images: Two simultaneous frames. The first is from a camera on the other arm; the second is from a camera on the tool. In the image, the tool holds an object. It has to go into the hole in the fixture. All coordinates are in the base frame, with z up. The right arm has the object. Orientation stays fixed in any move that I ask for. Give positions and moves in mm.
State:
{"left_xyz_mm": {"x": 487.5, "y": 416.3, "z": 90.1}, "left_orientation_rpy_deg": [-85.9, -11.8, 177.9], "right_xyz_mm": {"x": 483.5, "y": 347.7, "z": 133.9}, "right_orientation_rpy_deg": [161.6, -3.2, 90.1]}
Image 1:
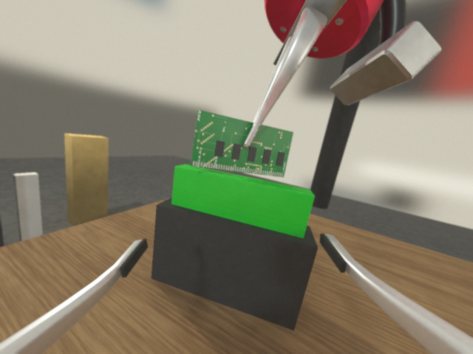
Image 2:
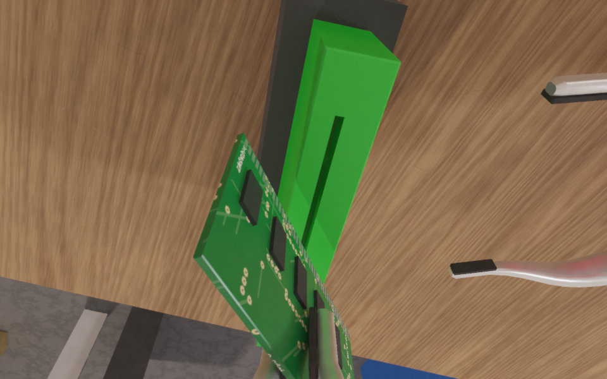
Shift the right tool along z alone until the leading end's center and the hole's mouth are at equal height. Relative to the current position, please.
{"x": 0.0, "y": 0.0, "z": -4.3}
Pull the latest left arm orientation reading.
[-85.9, -11.8, 177.9]
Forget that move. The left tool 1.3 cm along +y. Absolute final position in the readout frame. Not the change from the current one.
{"x": 487.5, "y": 429.3, "z": 90.1}
